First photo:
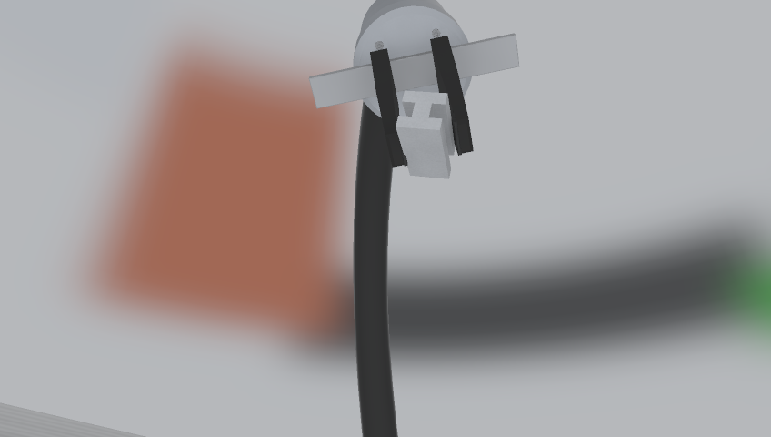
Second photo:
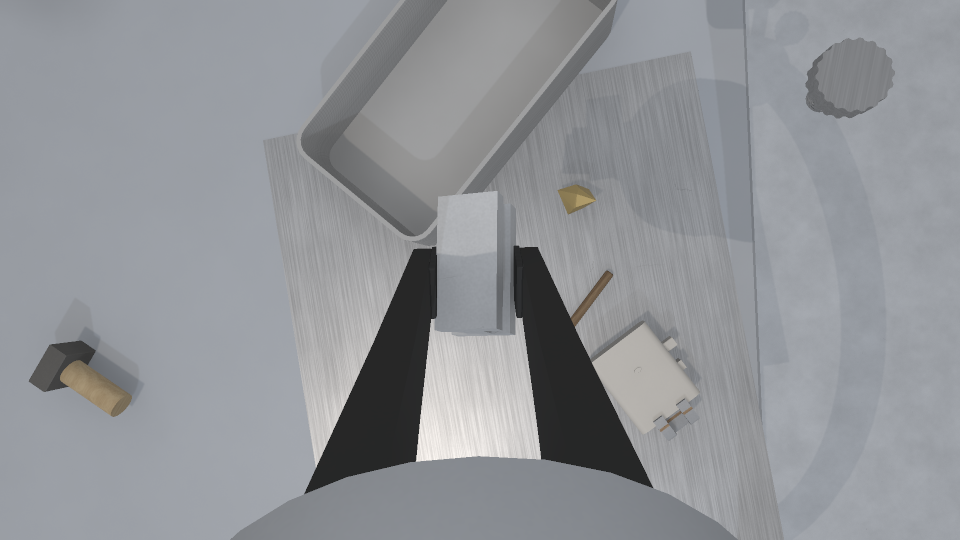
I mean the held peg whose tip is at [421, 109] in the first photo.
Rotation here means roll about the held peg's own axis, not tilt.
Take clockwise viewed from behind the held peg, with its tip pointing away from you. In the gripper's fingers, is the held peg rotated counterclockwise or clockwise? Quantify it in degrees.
20° counterclockwise

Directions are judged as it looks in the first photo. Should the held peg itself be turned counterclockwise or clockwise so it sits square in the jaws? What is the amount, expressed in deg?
20° counterclockwise
